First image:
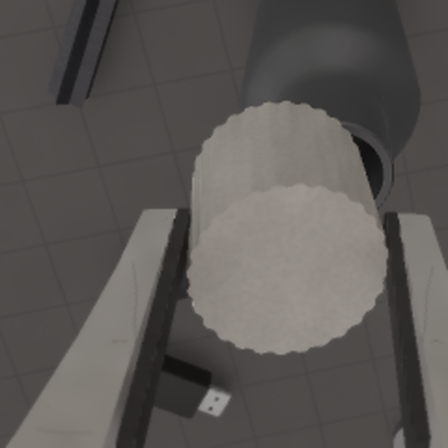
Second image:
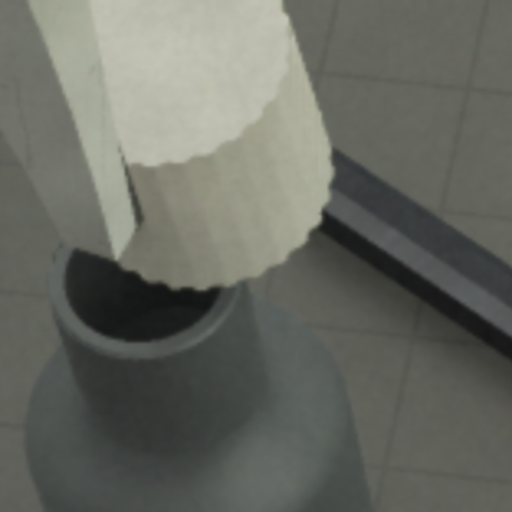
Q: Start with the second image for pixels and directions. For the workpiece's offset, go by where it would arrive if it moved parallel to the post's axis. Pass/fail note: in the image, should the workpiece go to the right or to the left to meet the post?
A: To the left

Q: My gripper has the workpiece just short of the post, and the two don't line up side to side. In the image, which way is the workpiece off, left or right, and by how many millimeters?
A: Right, 8 mm

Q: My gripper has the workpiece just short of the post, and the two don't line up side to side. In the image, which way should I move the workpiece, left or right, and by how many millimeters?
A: Left, 8 mm

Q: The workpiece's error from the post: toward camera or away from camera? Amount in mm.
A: Away from camera, 4 mm.

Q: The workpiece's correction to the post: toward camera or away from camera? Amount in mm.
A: Toward camera, 4 mm.

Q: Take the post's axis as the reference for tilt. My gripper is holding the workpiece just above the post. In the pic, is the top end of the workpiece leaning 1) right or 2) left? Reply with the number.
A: 2

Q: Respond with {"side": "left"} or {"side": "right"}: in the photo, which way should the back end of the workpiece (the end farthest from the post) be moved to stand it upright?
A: {"side": "right"}

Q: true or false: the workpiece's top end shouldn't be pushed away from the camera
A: false

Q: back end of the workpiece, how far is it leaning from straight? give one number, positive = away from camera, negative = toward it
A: -4°
